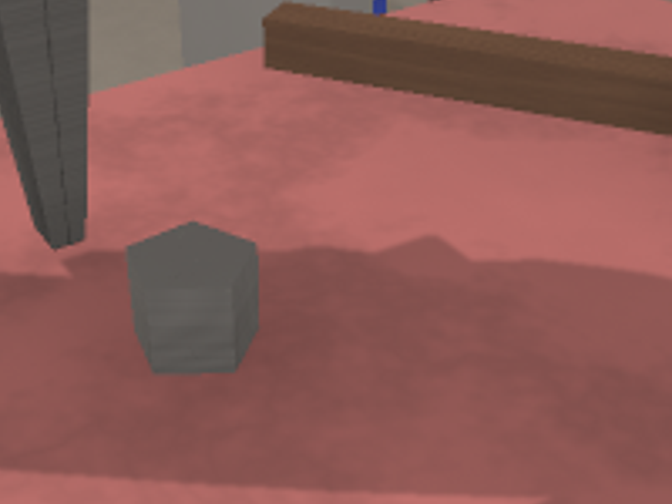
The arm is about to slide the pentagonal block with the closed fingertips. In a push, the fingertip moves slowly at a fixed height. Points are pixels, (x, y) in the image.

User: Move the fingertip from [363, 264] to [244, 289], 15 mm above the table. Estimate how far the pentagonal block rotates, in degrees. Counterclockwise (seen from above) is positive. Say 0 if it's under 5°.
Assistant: 0
